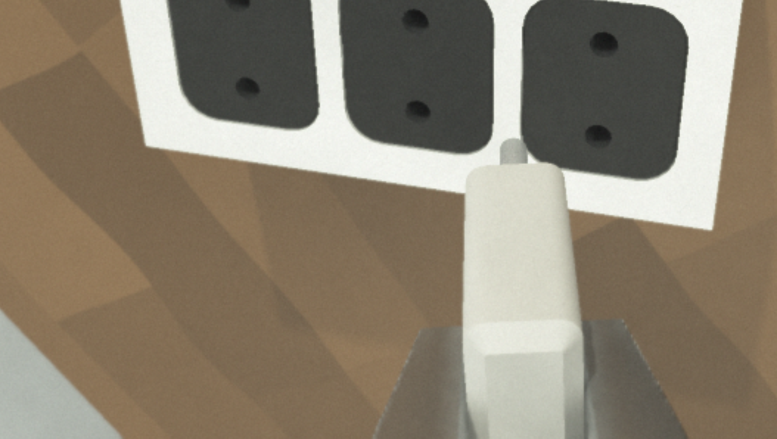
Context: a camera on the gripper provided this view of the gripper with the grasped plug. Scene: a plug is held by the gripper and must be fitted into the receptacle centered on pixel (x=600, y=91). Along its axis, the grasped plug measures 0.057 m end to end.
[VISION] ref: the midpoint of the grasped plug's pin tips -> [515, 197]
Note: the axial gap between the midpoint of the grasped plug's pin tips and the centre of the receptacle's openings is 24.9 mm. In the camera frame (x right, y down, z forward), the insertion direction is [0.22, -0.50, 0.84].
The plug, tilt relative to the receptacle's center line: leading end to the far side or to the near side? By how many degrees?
Far side, 5°
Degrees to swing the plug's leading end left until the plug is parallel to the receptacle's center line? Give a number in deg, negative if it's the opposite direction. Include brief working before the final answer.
Leading end at [515, 197]
50 mm back along its center line: [526, 420]
If it were straight, that would be at [429, 421]
The difference has a component of 90.9 px right
At about 7.88 px/mm, that's 90.9 / 7.88 = 11.5 mm
Its tail end leans asin(11.5 / 50) = 13° that way, so its leading end points left
Answer: -13
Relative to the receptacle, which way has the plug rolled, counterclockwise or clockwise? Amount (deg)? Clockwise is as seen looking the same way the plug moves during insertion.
Counterclockwise, 3°
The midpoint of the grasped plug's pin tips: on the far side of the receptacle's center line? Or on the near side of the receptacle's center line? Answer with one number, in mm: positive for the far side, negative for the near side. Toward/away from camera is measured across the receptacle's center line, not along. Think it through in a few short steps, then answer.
Leading end at [515, 197], receptacle at [600, 91]
Gap along the axis ≈ 24.9 mm
Pushed straight in, it lands at [545, 118]
Its miss has a component of 43.3 px to the far side
Scale that way ≈ 4.69 px/mm
Offset = 43.3 / 4.69 = 9.2 mm
Answer: 9.2
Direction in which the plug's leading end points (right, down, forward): [-0.03, -0.49, 0.87]
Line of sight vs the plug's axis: 34°
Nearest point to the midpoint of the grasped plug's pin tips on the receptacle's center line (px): [576, 169]
